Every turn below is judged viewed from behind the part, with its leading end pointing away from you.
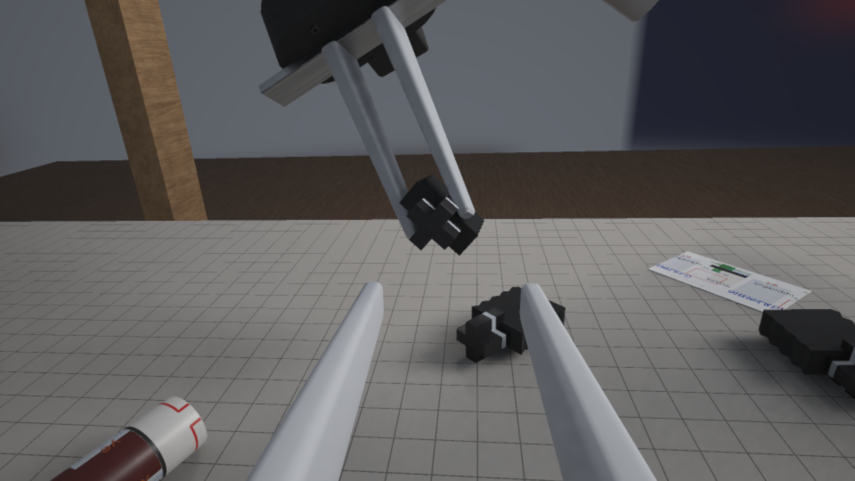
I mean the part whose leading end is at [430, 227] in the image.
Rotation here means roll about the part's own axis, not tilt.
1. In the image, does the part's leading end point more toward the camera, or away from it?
Toward
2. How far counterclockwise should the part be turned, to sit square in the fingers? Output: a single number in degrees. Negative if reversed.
21
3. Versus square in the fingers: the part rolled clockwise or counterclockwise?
Clockwise
